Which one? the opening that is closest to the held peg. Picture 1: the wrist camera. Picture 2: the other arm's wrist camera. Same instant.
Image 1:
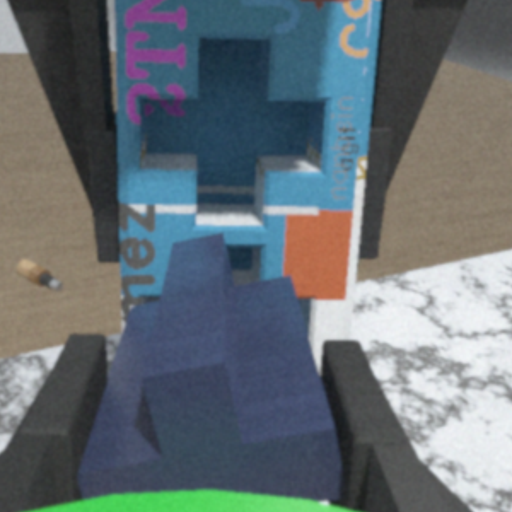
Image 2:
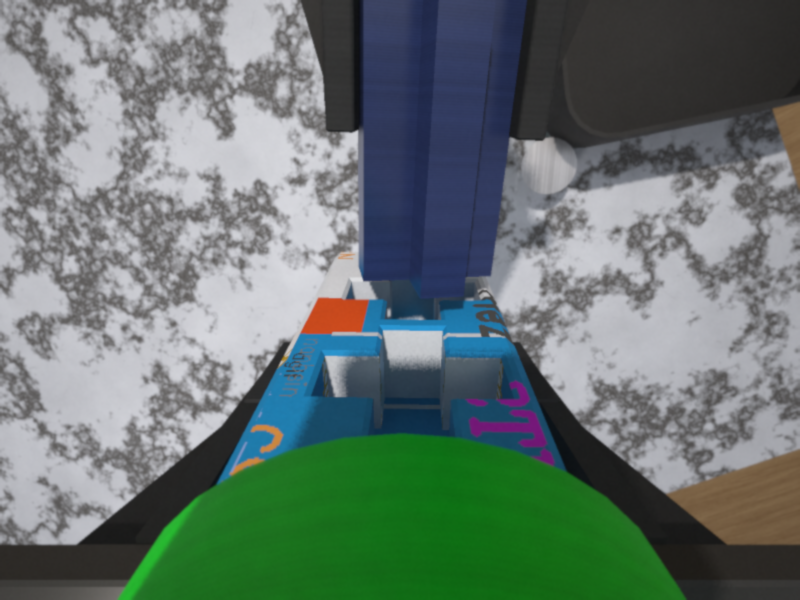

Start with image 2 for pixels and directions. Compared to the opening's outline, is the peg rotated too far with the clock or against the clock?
against

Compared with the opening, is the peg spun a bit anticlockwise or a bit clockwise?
anticlockwise

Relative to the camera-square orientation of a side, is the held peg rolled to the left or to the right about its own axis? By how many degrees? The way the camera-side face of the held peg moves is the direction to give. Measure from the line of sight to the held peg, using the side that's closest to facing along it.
15.7 degrees right

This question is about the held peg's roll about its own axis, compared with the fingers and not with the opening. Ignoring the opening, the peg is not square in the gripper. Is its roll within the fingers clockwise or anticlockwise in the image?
Anticlockwise

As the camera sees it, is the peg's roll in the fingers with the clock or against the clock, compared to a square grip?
against the clock

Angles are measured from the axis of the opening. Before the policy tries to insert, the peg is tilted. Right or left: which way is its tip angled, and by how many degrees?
Left, 2.4 degrees

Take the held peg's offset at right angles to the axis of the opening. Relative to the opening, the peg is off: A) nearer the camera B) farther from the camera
A

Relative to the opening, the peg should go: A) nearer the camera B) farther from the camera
B

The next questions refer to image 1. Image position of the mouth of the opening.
(226, 329)

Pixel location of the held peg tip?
(215, 313)

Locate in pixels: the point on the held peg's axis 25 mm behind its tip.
(214, 362)

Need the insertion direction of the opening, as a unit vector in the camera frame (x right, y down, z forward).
[-0.02, -0.33, 0.94]

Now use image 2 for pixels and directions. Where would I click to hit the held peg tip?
(424, 271)

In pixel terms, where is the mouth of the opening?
(413, 288)

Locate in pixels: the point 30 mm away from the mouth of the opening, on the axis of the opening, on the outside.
(413, 187)

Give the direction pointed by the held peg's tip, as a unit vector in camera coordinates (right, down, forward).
[-0.04, 0.91, 0.42]

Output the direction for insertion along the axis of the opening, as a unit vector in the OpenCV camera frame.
[0.00, 0.91, 0.42]

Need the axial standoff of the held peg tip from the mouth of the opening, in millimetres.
8.1

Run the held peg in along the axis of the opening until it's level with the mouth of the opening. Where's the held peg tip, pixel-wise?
(423, 297)

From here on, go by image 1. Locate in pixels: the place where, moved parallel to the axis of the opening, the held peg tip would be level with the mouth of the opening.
(214, 300)

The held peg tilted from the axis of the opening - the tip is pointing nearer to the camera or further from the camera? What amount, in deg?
0.3 degrees further

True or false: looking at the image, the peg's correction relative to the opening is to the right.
True
